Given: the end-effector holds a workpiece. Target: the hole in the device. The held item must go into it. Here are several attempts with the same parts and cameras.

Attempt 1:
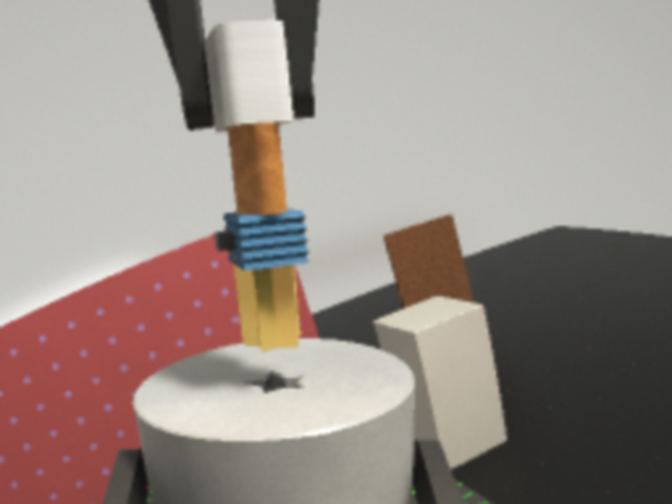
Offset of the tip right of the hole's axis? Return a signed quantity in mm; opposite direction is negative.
0
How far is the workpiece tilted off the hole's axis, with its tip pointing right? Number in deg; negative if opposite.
0.0
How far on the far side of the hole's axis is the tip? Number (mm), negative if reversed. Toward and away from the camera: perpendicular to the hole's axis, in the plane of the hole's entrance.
0
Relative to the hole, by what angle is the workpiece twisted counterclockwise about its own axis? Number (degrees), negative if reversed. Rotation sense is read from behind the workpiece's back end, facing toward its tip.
+2.0

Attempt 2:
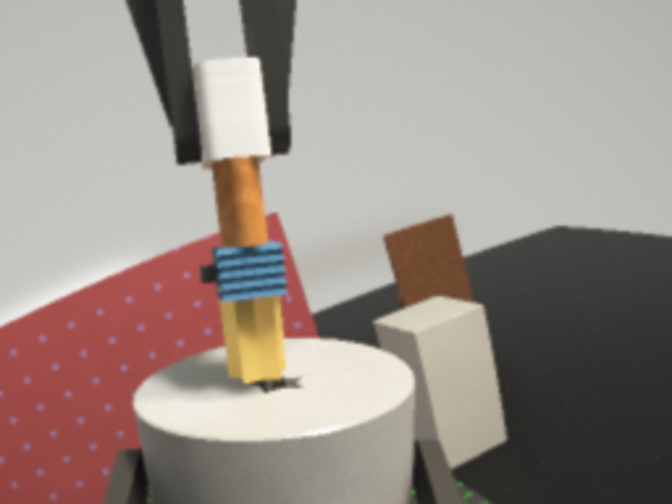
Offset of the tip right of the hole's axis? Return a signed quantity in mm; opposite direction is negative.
-4
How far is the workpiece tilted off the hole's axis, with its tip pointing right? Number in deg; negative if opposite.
+0.5
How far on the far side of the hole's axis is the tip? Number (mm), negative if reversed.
-1
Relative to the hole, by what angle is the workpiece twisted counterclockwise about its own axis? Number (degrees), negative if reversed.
-2.3

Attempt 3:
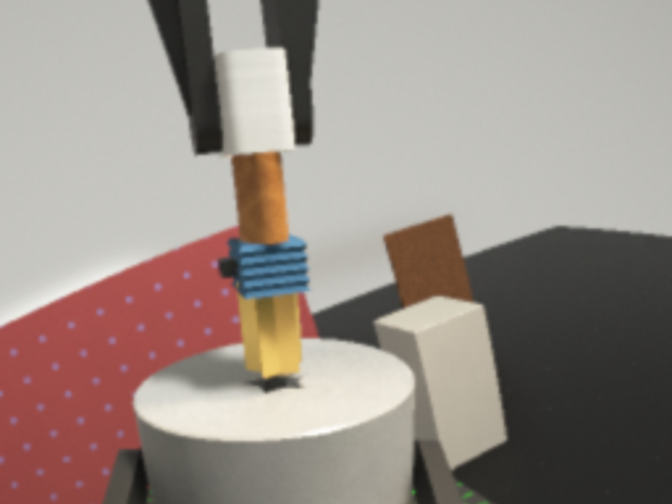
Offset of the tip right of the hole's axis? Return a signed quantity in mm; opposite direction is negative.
0
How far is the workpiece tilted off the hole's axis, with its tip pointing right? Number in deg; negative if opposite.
0.0
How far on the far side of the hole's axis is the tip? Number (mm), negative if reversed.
0
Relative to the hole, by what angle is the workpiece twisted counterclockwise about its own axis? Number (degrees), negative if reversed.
0.0

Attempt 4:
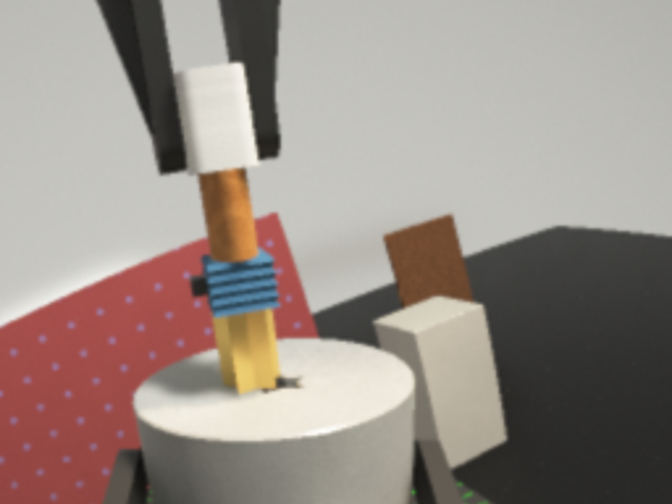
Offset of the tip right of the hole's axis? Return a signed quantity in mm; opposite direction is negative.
-5
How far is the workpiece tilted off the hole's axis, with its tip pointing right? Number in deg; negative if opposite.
+2.2
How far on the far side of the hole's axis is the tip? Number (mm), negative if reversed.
-1
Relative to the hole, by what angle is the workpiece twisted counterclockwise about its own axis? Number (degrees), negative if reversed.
-1.4
